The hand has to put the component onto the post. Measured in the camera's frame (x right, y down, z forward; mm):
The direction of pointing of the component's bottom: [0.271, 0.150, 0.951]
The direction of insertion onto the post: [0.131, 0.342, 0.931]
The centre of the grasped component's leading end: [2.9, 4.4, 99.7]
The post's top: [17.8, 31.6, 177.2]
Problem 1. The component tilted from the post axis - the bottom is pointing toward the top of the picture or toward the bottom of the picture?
Up
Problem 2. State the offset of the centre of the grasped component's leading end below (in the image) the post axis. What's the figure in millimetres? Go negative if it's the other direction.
1.2
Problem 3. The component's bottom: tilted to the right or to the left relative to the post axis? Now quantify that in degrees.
Right, 8.4°
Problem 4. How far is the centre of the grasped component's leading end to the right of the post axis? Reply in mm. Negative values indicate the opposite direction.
-4.0
